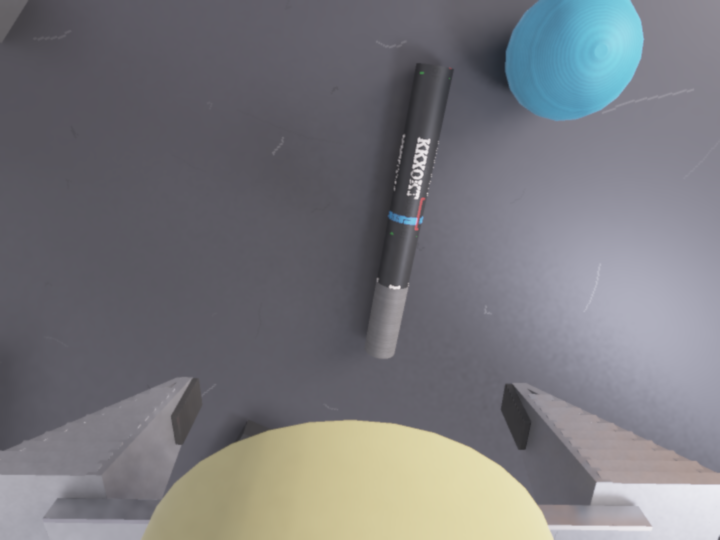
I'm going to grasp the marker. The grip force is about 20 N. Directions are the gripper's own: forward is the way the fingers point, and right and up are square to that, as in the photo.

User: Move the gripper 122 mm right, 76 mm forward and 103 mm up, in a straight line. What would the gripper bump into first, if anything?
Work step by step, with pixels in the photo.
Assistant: Path of the gripper's tip: (352, 393) to (657, 73)
Height above the table: 91 mm to 15 mm
After 161 mm, a finger hits the ball at (512, 81).
Answer: The ball
